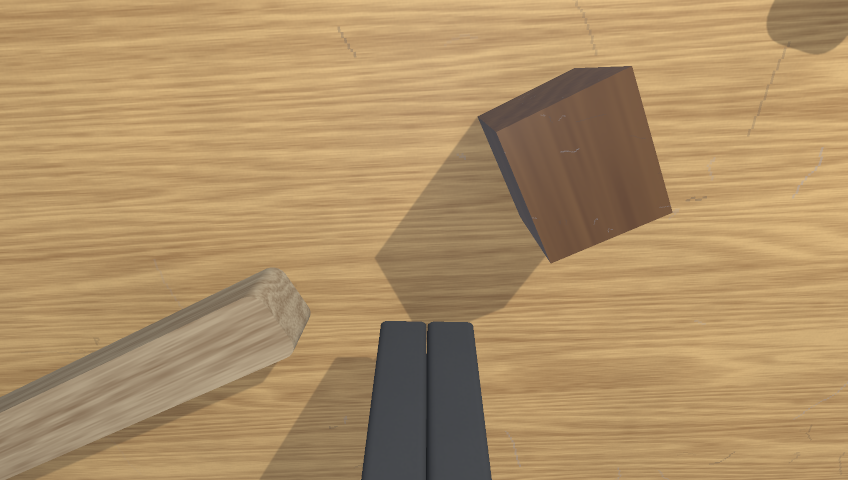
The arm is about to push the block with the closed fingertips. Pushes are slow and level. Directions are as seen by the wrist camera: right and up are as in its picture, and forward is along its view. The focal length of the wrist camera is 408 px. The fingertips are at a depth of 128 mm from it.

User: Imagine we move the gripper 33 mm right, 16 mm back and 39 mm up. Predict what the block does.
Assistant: It slides, and turns counterclockwise by about 25° (seen from above).
